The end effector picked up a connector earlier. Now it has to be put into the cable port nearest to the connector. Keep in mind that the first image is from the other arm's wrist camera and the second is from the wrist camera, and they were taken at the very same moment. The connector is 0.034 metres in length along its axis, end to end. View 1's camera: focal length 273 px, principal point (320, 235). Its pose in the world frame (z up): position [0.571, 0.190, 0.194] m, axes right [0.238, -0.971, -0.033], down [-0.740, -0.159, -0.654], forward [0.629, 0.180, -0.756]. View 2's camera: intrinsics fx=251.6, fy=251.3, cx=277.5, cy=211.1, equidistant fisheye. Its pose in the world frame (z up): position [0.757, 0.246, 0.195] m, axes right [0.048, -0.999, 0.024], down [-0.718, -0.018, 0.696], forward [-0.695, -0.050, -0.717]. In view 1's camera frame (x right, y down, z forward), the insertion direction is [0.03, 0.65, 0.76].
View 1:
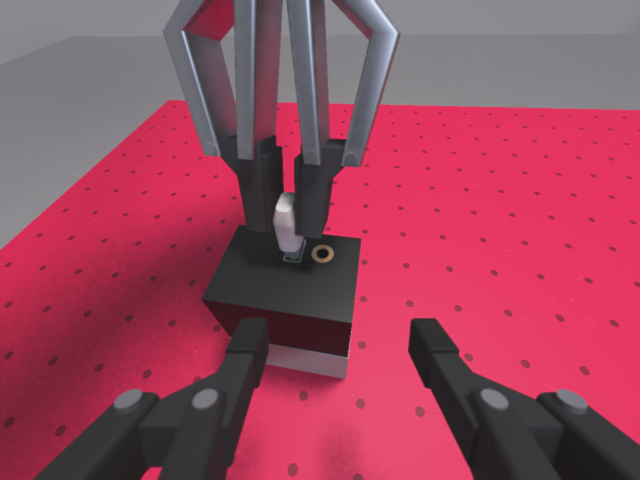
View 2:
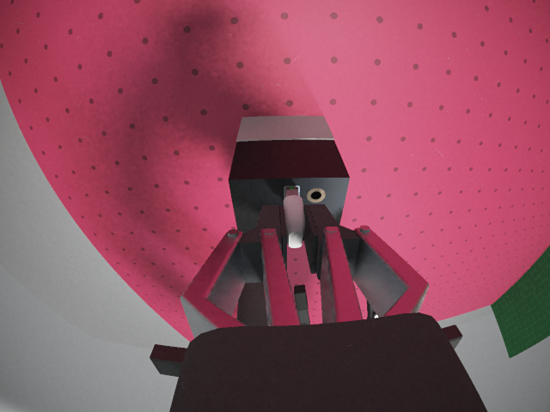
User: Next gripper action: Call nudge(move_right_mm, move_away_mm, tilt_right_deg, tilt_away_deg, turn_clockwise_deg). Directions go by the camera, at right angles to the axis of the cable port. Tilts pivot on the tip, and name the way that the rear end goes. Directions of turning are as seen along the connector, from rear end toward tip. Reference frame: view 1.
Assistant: nudge(0.0, -0.1, 0, 0, 0)
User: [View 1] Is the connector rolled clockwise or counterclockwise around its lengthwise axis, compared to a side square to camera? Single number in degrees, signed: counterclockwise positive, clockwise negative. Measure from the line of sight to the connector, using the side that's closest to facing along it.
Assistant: -22
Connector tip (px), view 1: (294, 248)
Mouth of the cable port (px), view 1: (294, 250)
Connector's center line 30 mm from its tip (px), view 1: (287, 207)
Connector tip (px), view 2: (291, 197)
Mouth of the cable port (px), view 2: (291, 196)
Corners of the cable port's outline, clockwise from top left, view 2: (285, 187), (298, 186), (297, 204), (285, 204)
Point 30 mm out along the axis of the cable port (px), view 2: (295, 232)
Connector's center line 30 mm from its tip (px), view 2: (295, 234)
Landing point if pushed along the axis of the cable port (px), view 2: (291, 195)
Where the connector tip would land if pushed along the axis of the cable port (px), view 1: (294, 249)
